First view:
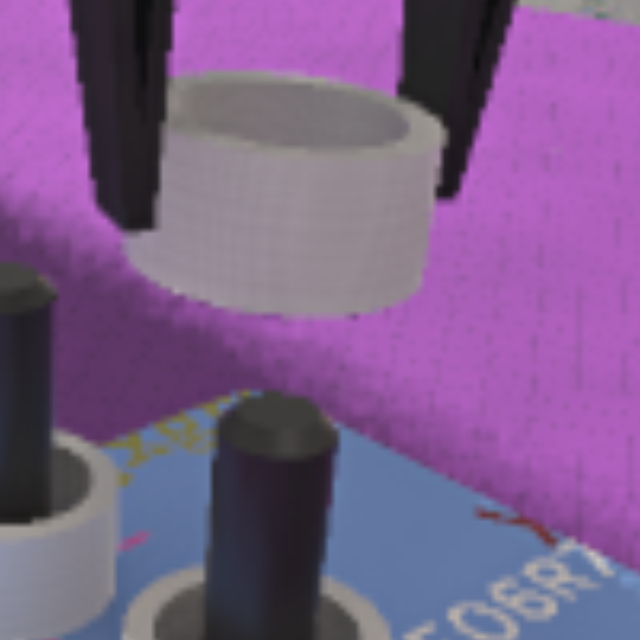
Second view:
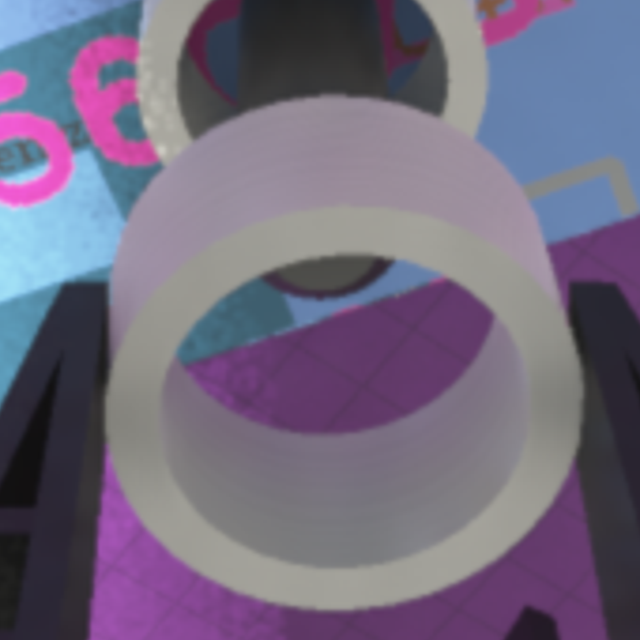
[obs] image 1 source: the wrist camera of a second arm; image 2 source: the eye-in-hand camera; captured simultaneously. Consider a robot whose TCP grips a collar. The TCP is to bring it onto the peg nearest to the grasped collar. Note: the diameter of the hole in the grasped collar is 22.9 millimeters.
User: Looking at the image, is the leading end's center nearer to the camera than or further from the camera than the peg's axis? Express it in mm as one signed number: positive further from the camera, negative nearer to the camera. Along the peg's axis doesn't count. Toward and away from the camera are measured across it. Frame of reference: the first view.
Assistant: +3.6
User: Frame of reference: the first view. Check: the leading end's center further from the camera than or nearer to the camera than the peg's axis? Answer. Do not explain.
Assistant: further
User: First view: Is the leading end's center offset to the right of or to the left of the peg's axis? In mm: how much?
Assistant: left, 1.9 mm
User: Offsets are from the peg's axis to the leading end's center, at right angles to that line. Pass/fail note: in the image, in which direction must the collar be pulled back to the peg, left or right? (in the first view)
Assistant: Right
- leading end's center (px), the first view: (273, 259)
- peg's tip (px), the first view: (279, 410)
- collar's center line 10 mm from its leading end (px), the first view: (285, 163)
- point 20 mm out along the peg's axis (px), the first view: (296, 224)
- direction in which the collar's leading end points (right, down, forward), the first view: [-0.10, 0.83, 0.55]
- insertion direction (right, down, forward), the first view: [-0.08, 0.82, 0.57]
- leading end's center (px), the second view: (329, 292)
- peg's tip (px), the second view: (321, 240)
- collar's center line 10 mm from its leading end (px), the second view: (339, 371)
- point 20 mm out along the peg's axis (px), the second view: (330, 386)
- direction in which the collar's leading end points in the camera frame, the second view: [-0.04, -0.46, 0.89]
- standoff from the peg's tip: 14.7 mm
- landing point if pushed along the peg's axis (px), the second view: (323, 190)
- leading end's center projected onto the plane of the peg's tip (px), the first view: (262, 392)
